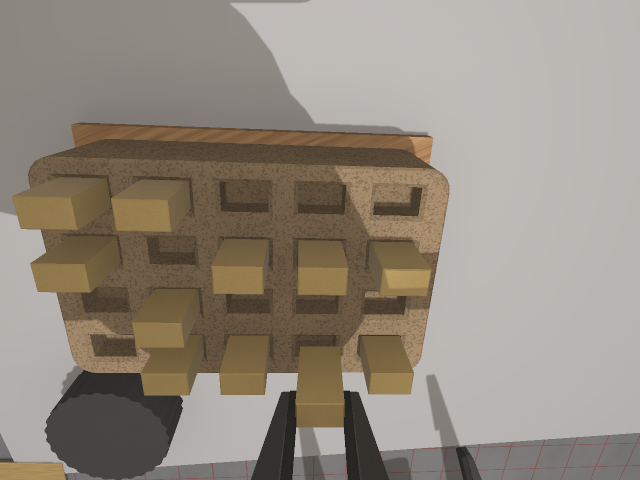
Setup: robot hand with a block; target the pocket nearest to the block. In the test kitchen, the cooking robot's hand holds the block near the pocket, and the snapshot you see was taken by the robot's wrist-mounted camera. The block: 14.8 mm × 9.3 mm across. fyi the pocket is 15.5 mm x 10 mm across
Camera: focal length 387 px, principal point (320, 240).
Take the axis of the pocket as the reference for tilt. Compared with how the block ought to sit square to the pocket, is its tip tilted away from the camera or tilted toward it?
Away from the camera
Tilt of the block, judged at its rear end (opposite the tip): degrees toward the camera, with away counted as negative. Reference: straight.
4°
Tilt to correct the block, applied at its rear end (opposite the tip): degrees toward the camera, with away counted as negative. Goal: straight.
-4°
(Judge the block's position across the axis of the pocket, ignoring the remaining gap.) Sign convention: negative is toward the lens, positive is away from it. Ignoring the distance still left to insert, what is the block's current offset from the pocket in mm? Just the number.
2.0
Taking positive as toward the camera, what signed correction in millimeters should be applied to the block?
+2.0 mm
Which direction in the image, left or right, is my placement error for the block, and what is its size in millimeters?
Right, 1.5 mm
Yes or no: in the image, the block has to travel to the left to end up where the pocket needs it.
Yes
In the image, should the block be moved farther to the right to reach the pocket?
No
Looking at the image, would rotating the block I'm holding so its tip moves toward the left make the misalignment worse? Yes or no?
No
